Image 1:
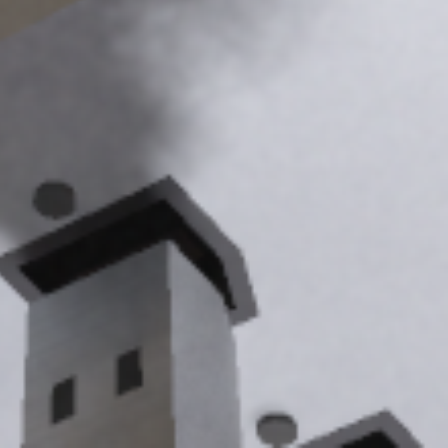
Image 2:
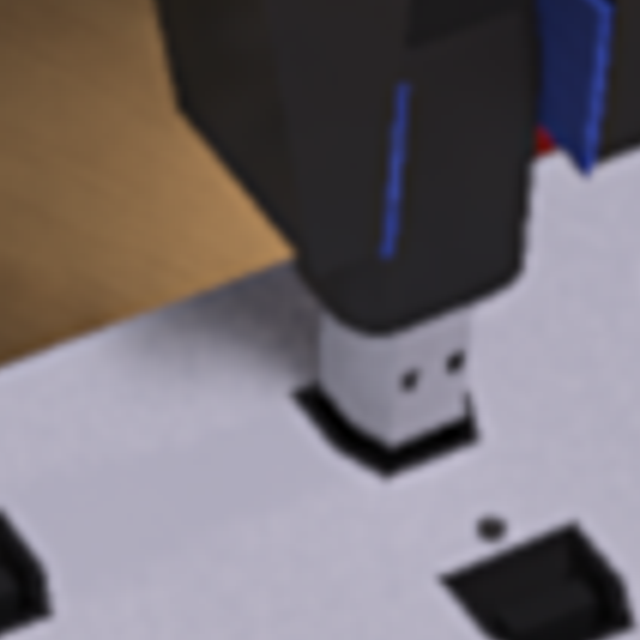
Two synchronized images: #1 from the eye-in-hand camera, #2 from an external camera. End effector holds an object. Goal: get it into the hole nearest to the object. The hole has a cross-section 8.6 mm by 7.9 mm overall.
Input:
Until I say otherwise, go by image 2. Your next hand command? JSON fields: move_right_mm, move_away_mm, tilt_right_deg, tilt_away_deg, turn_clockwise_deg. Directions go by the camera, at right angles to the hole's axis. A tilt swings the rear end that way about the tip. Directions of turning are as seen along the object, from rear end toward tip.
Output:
{"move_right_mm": -0.2, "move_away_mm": 0.0, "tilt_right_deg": 0, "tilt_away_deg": 0, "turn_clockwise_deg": 0}

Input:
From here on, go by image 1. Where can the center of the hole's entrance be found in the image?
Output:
(137, 281)

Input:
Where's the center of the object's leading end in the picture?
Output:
(142, 313)

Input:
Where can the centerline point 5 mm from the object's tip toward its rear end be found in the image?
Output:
(143, 418)

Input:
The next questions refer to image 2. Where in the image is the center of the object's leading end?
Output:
(398, 397)

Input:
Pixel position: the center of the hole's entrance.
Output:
(394, 413)

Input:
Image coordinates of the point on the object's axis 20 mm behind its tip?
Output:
(415, 179)

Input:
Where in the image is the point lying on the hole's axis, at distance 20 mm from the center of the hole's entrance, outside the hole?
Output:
(410, 196)

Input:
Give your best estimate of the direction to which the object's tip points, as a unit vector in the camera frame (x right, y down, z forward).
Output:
[-0.03, 0.72, 0.69]

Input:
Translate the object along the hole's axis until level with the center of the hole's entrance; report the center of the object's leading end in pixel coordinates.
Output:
(397, 414)

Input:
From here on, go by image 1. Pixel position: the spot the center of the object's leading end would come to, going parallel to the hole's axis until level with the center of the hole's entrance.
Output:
(141, 282)
